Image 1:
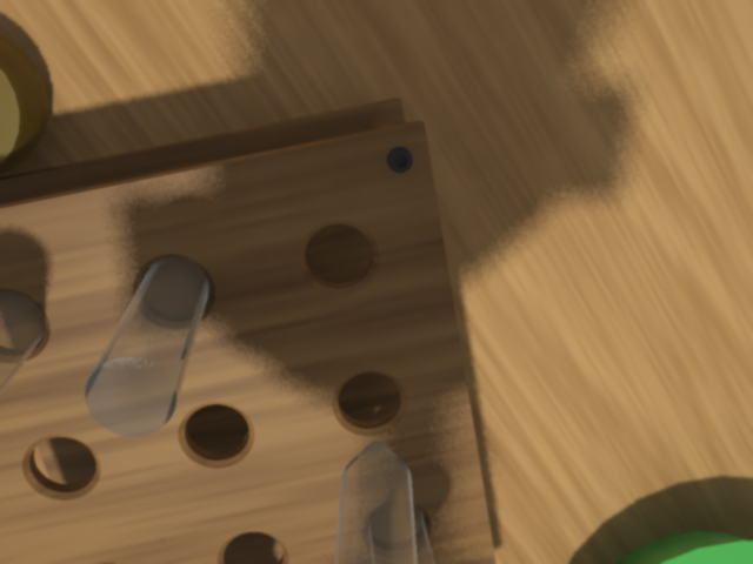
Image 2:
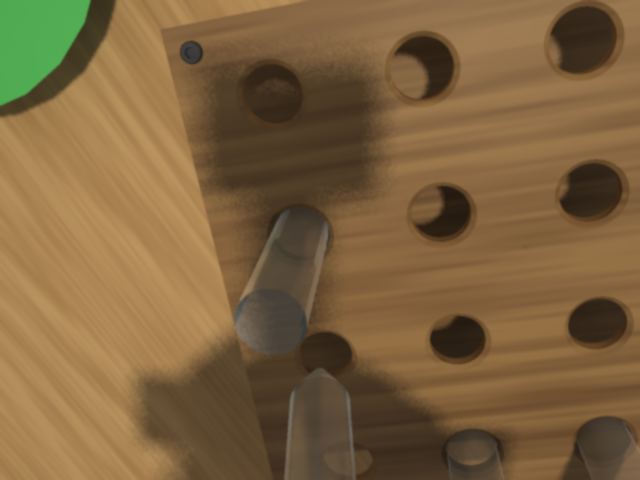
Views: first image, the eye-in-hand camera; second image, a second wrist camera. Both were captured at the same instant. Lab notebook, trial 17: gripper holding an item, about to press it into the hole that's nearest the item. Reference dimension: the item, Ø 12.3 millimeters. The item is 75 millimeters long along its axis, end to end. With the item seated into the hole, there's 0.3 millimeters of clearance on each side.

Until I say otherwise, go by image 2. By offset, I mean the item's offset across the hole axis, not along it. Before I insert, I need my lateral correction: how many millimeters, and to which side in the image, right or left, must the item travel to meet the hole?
1 mm, right

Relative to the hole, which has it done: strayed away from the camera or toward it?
toward

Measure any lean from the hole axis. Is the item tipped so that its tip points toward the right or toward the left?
Its tip points toward the left.

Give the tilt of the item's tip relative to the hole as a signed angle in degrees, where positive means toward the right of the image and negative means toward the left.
-5°
